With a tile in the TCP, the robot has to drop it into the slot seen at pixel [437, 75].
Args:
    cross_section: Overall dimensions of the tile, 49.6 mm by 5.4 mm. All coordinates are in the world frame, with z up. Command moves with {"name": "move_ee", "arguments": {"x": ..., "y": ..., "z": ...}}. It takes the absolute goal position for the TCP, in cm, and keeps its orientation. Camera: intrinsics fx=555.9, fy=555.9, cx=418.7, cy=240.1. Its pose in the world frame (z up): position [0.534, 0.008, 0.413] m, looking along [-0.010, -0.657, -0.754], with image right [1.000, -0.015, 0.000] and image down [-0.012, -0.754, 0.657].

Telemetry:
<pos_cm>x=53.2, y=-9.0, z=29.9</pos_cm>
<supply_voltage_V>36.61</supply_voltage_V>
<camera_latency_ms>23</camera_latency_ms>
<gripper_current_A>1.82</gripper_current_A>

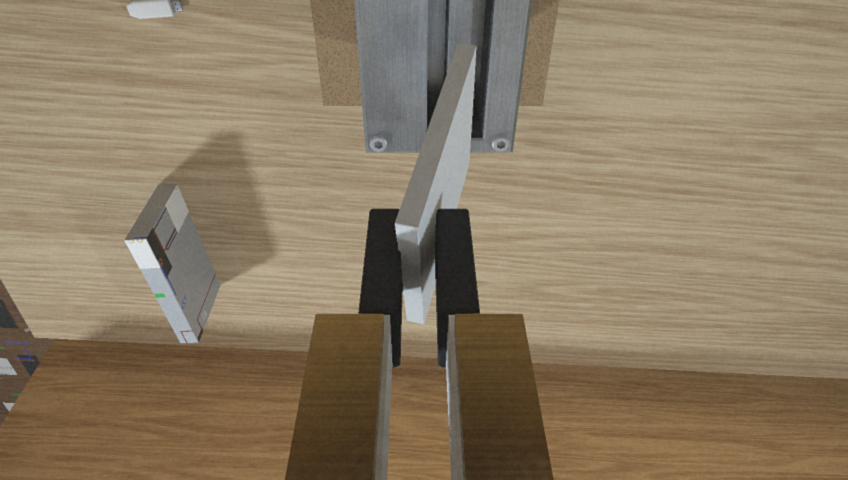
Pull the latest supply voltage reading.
36.61 V
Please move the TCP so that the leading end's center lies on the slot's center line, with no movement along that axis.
{"name": "move_ee", "arguments": {"x": 52.4, "y": -9.0, "z": 29.9}}
